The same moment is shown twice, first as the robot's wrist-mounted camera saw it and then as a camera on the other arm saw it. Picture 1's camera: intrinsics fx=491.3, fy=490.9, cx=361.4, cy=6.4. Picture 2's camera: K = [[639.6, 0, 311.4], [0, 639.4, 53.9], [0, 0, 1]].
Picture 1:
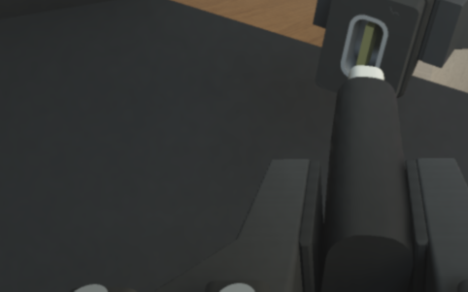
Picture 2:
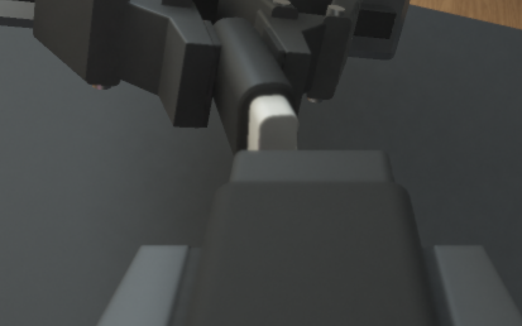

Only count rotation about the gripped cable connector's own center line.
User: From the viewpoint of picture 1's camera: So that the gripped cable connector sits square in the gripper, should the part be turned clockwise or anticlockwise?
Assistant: Anticlockwise
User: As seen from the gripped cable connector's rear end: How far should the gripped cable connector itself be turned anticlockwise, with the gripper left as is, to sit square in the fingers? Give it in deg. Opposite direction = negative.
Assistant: 8
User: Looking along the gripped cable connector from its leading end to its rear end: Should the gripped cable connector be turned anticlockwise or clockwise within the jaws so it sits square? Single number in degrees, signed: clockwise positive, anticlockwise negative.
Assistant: 8
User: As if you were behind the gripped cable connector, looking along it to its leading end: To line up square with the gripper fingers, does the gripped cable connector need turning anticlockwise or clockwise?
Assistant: Anticlockwise
